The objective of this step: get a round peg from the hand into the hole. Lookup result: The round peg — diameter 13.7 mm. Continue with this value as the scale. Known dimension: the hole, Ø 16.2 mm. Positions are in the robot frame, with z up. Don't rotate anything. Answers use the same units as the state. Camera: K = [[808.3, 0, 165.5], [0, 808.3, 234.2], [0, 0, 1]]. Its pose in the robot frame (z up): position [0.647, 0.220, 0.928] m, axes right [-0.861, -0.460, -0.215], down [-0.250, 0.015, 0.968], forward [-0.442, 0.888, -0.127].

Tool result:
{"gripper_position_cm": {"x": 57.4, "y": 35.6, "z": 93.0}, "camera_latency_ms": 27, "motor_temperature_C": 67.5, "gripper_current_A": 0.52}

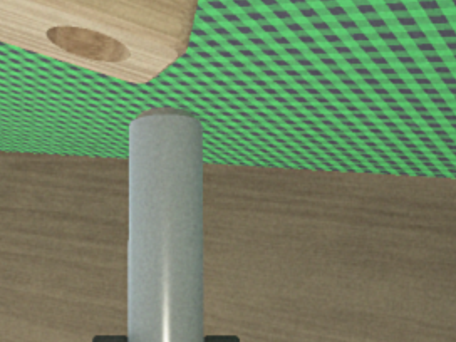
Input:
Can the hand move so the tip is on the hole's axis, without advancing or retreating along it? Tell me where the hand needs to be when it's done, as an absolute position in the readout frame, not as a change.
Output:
{"x": 59.0, "y": 36.2, "z": 93.0}
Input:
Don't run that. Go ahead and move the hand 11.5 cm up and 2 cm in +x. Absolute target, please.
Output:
{"x": 59.4, "y": 35.6, "z": 104.5}
